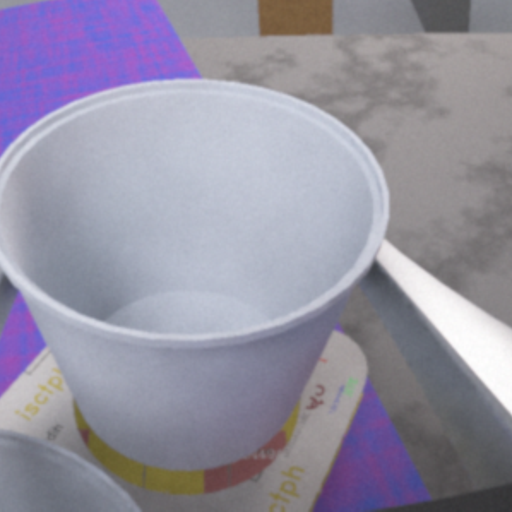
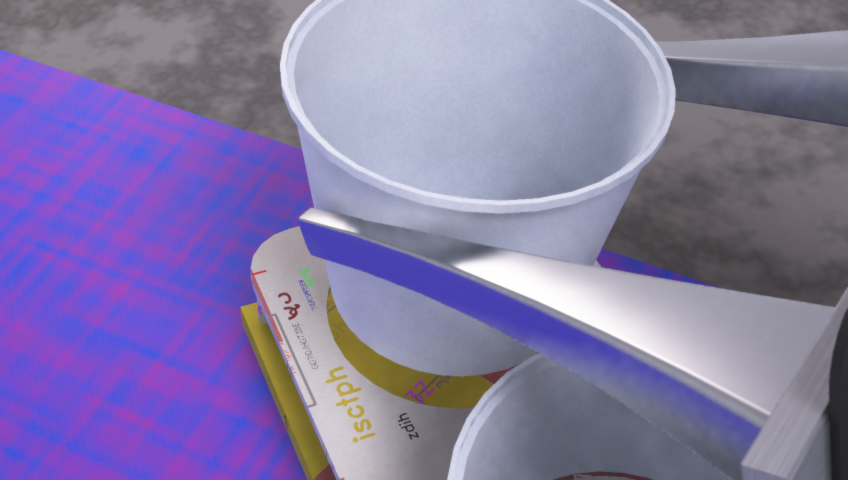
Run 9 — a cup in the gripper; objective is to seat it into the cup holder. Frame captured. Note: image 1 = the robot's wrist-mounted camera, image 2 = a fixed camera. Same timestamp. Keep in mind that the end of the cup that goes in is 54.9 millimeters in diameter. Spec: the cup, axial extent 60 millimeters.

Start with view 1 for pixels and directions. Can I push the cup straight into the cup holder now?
Yes. It's lined up and straight, so push it straight in.
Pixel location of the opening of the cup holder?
(186, 394)
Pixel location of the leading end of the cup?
(187, 371)
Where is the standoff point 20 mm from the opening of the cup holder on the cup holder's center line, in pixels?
(186, 347)
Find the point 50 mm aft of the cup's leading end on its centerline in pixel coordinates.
(186, 220)
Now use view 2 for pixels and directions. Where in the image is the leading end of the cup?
(451, 278)
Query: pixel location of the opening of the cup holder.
(450, 306)
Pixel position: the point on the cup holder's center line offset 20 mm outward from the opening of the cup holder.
(458, 247)
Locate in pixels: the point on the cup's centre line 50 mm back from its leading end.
(473, 107)
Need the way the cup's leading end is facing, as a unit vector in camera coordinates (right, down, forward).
[-0.06, 0.69, 0.72]
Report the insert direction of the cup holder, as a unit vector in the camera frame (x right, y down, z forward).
[-0.06, 0.69, 0.72]
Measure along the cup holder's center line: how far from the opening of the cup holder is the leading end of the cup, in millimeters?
9.1 mm
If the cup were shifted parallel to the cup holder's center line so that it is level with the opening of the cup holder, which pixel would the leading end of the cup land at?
(447, 305)
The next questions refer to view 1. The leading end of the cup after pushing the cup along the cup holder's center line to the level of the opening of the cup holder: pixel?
(186, 392)
